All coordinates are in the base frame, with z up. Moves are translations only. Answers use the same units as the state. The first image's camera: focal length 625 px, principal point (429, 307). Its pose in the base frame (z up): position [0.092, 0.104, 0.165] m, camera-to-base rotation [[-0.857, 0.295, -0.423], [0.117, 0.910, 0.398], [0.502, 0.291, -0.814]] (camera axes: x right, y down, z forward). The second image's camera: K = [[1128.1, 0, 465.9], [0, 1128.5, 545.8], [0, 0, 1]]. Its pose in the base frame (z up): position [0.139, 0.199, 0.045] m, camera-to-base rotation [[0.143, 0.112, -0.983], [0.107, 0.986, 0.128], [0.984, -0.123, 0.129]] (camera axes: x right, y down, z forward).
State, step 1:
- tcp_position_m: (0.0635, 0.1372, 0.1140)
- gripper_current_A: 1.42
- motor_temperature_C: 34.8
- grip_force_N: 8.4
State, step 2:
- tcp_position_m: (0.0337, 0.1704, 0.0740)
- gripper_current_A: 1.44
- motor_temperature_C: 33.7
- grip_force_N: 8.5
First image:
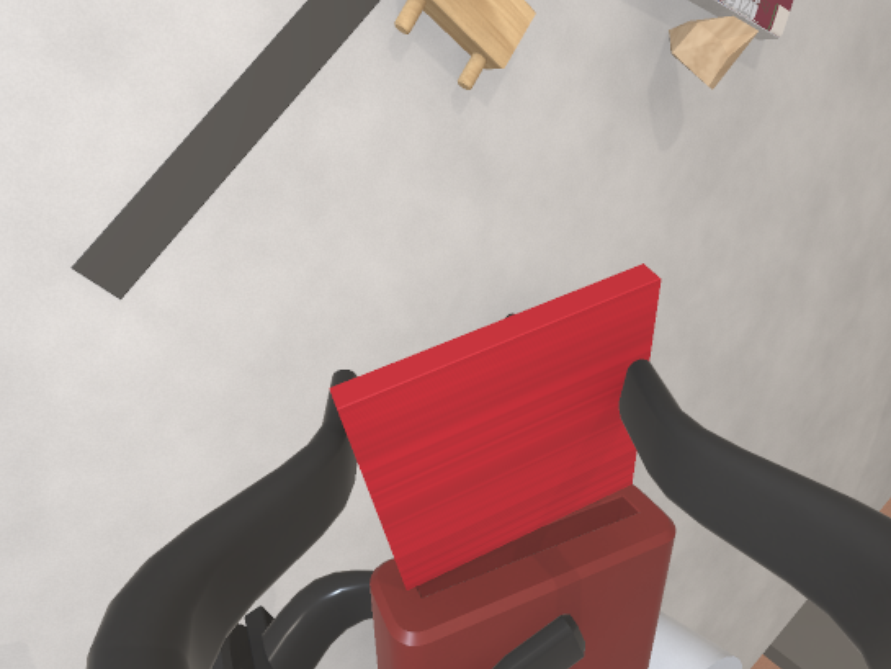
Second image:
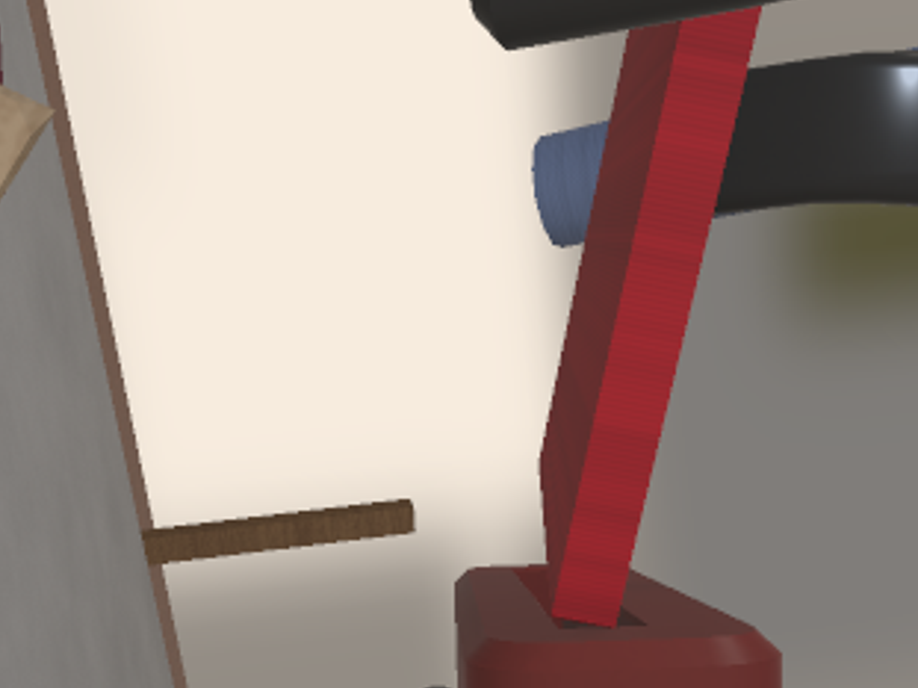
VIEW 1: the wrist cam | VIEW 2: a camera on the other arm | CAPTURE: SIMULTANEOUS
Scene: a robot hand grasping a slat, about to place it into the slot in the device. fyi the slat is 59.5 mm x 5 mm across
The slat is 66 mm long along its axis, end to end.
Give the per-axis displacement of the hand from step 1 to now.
(-0.0298, 0.0332, -0.0400)

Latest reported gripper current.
1.44 A

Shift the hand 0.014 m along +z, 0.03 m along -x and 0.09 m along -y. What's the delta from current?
(-0.0300, -0.0900, 0.0140)

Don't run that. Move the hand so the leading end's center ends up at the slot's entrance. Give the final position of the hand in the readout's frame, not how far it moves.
(0.0301, 0.1774, 0.0736)
